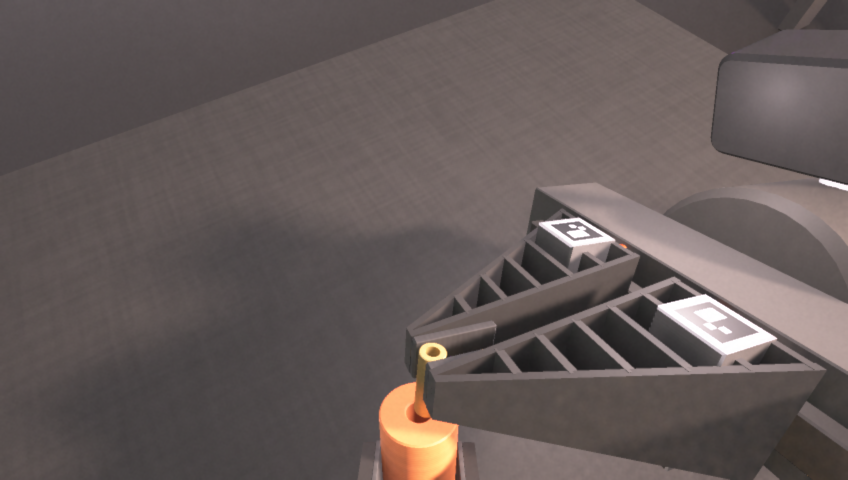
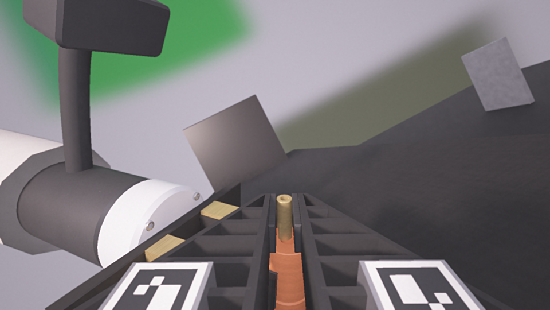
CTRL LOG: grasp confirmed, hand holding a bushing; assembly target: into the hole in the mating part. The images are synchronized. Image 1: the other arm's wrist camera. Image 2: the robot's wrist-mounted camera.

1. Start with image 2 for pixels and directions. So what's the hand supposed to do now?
Swing the bushing's tail end 4 degrees away from the camera, pivoting on its tip. Shift the bushing 2 mm right and 2 mm away from the camera. Then slide it straight in.
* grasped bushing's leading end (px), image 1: [426, 407]
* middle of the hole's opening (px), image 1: [418, 411]
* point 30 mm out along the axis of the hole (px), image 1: [419, 318]
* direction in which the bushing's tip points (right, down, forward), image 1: [-0.08, 0.89, 0.45]
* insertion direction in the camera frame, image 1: [-0.01, 0.89, 0.46]
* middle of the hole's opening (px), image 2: [288, 239]
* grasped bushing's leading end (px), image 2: [284, 235]
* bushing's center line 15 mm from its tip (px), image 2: [284, 205]
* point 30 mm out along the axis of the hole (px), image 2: [289, 175]
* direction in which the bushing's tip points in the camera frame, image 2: [0.03, 0.94, 0.35]
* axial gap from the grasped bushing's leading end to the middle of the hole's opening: 3 mm
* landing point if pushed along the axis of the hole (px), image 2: [284, 240]
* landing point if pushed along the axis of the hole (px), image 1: [426, 414]
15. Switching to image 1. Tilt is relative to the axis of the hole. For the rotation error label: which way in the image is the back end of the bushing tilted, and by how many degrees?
Right, 4°
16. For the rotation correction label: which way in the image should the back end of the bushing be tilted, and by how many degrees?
Left, 4°
